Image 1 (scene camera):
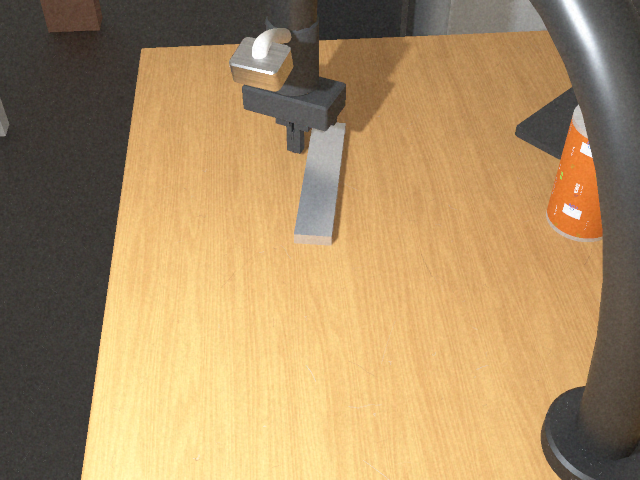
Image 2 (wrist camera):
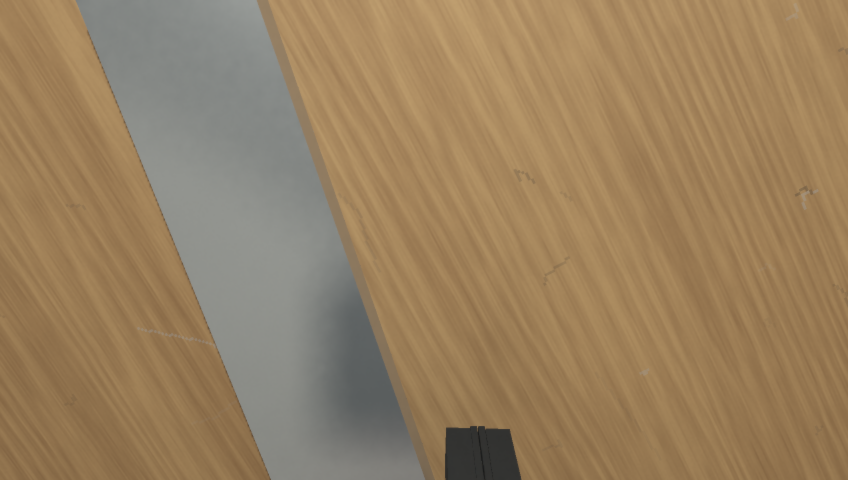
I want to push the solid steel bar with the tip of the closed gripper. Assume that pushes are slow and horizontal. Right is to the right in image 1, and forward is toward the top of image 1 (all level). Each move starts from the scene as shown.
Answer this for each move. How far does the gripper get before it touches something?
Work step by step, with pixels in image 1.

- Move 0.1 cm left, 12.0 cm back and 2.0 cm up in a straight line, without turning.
Path of the gripper's tip: (295, 150) to (291, 211)
Height above the table: 0.7 cm to 2.7 cm
Nothing is in the way.
Answer: All the way

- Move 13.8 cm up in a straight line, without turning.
Path of the gripper's tip: (295, 150) to (292, 36)
Height above the table: 0.7 cm to 14.5 cm
Nothing is in the way.
Answer: All the way

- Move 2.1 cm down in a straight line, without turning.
Path of the gripper's tip: (295, 150) to (296, 165)
Height above the table: 0.7 cm to -1.4 cm
After 0.7 cm, a finger hits the table at (292, 157).
Answer: About 0.7 cm

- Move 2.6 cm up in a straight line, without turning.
Path of the gripper's tip: (295, 150) to (295, 130)
Height above the table: 0.7 cm to 3.3 cm
Nothing is in the way.
Answer: All the way
